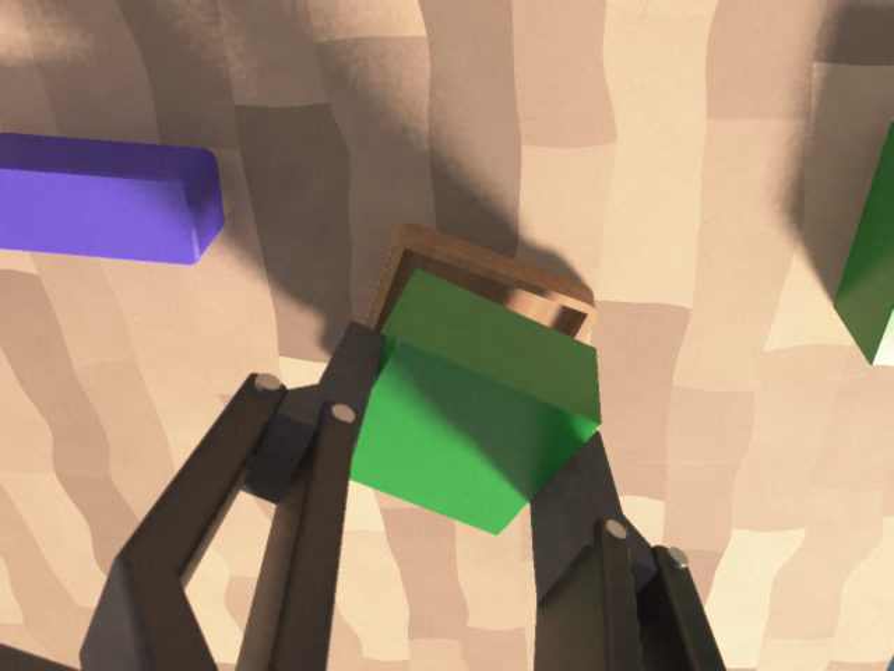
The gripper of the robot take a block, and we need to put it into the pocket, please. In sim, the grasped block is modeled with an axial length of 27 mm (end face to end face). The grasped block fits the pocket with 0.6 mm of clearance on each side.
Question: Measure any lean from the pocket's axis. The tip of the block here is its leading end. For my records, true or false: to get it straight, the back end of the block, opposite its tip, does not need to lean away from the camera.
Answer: True
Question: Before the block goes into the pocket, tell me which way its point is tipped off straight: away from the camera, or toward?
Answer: Toward
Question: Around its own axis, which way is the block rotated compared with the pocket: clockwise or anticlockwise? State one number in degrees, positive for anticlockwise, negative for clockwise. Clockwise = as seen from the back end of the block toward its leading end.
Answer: -6
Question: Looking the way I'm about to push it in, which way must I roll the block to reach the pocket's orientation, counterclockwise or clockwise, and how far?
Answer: Counterclockwise, 6°.
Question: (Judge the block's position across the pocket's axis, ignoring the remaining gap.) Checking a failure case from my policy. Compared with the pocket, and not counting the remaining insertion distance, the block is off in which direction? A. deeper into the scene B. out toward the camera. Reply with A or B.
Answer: B
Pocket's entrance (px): (463, 355)
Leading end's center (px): (464, 372)
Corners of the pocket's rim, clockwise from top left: (404, 247), (588, 314), (512, 446), (350, 392)
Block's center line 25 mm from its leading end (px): (455, 443)
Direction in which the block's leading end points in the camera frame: [0.11, -0.63, 0.77]
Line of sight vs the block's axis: 43 deg
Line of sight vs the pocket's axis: 36 deg
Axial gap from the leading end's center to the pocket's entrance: 9.2 mm
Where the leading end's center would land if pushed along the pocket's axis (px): (466, 352)
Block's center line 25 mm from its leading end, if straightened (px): (457, 436)
